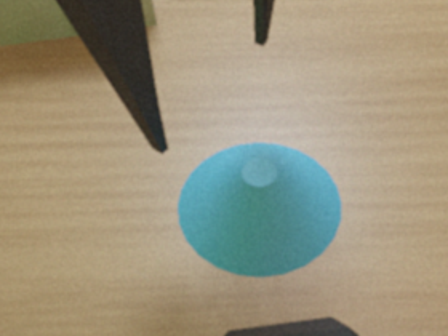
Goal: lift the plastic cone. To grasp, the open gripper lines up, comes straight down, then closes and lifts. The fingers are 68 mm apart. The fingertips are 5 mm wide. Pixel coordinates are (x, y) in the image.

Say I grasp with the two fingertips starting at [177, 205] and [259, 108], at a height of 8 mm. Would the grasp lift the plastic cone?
No.
